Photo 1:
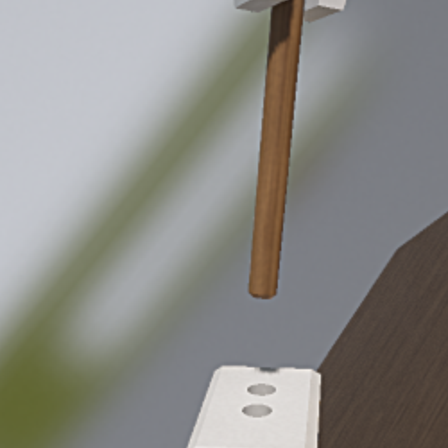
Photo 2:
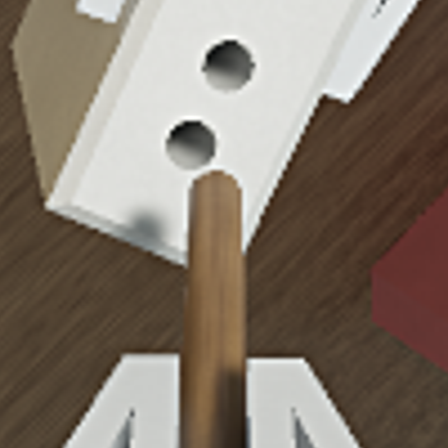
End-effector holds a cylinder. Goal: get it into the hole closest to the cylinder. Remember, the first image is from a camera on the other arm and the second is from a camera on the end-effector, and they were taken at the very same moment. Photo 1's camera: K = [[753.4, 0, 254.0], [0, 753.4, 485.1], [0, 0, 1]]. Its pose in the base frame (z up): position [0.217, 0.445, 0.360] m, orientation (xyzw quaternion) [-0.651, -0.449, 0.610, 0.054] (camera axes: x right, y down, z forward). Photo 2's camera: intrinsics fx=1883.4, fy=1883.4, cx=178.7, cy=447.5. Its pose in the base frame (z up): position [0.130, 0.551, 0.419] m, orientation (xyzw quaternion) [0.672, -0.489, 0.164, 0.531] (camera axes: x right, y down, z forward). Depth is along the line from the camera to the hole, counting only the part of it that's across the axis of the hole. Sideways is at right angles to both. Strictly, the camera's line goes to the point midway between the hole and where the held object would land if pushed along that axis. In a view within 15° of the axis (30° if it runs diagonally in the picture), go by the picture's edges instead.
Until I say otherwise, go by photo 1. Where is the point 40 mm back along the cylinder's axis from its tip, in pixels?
(287, 4)
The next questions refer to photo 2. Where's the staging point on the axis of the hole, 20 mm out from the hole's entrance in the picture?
(222, 205)
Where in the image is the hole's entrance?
(191, 145)
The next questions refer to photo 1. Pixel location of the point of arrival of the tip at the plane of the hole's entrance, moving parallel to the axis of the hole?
(261, 389)
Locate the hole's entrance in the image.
(261, 389)
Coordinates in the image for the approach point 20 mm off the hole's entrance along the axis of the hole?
(262, 271)
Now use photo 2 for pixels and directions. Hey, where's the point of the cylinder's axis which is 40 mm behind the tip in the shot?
(212, 429)
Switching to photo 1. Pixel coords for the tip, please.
(261, 297)
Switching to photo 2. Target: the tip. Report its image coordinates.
(215, 191)
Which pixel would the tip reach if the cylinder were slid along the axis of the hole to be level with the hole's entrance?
(191, 145)
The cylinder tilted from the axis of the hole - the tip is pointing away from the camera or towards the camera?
towards
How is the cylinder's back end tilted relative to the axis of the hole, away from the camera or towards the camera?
away
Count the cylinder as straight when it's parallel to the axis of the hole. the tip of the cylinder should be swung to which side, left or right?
left
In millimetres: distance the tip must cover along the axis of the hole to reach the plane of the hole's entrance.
15.9 mm
